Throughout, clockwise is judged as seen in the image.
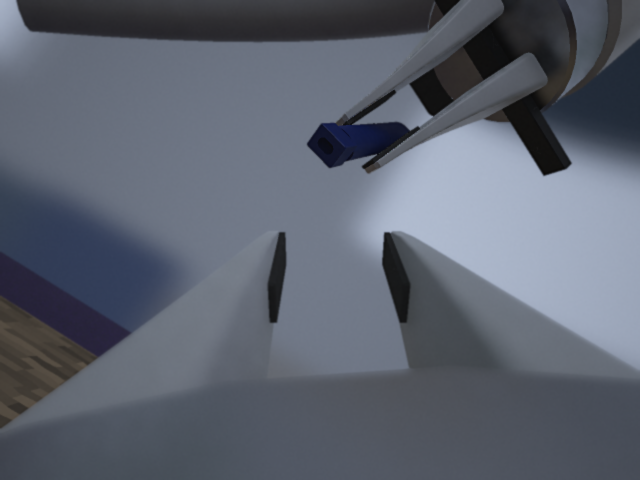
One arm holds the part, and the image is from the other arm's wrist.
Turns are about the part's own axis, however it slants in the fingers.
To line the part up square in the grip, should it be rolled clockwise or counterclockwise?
clockwise
